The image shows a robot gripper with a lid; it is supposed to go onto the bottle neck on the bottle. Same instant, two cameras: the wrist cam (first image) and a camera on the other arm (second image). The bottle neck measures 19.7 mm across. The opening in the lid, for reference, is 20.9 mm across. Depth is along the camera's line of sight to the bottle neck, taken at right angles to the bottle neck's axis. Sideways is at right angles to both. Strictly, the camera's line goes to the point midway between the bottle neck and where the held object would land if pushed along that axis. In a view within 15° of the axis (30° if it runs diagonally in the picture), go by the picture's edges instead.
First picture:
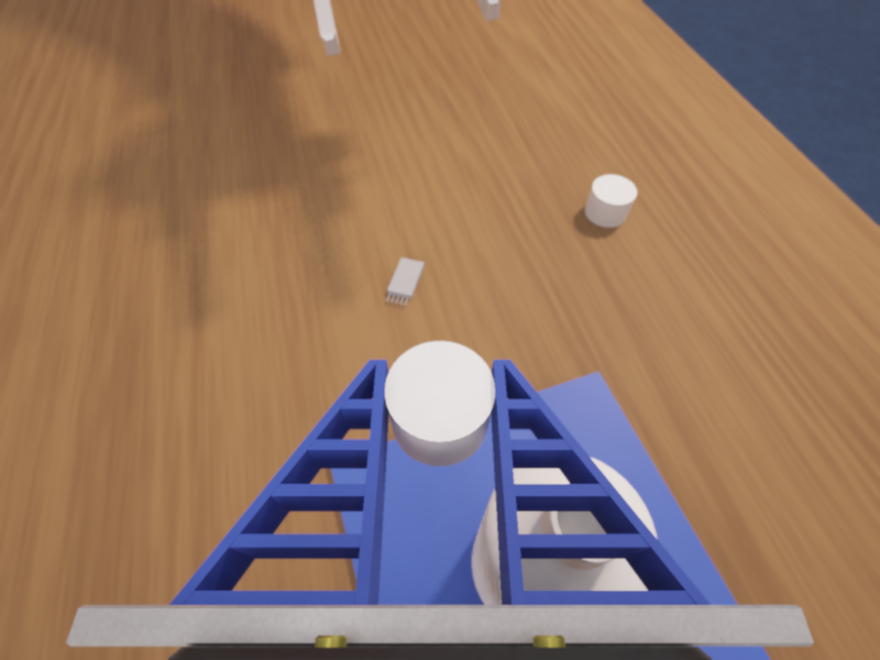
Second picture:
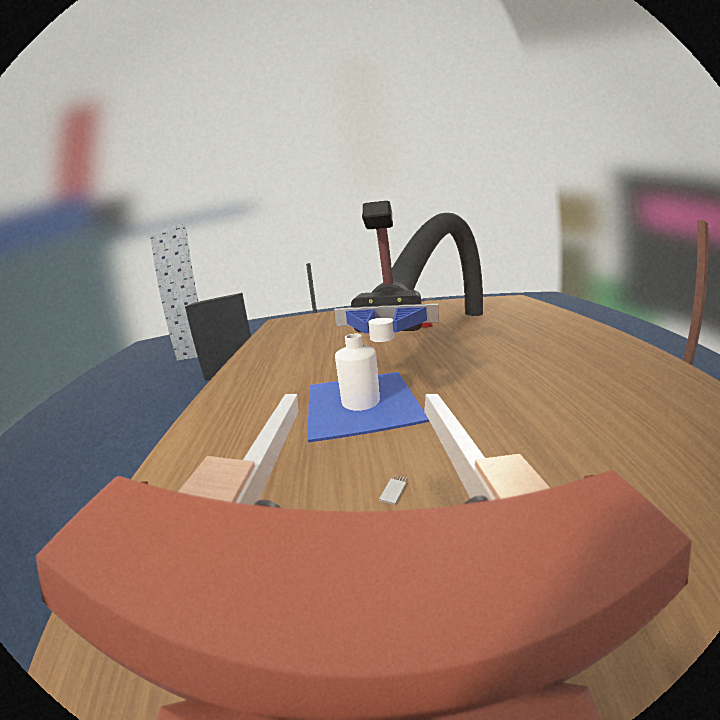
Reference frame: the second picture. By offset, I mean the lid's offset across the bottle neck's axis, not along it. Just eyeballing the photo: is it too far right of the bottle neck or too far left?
It's too far right.

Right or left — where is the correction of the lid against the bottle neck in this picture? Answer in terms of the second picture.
Left

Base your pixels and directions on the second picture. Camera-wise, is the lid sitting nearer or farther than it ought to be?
nearer

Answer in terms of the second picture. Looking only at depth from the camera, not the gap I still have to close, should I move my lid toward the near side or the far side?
Toward the far side.

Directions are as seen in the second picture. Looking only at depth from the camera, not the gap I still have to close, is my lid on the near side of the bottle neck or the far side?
It's on the near side.
